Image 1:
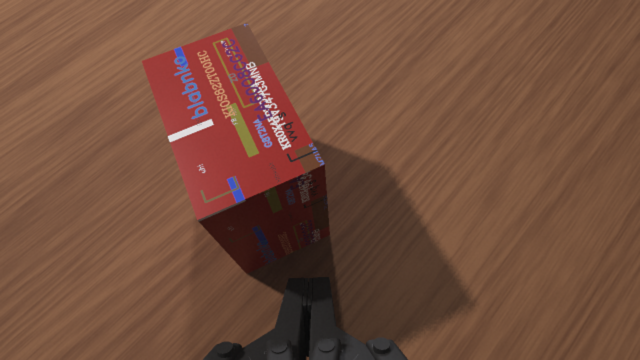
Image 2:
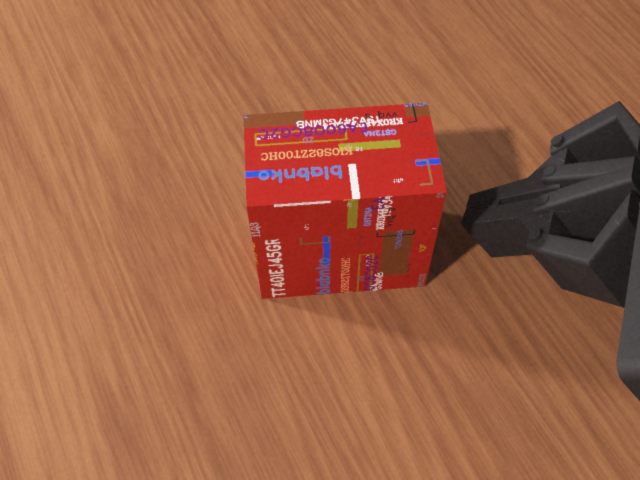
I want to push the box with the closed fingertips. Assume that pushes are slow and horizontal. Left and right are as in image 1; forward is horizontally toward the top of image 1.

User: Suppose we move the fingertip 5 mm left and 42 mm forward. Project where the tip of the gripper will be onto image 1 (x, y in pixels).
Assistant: [298, 198]

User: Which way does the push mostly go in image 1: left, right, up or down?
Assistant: up

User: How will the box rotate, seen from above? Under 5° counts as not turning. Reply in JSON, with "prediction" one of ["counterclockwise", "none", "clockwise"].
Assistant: {"prediction": "counterclockwise"}
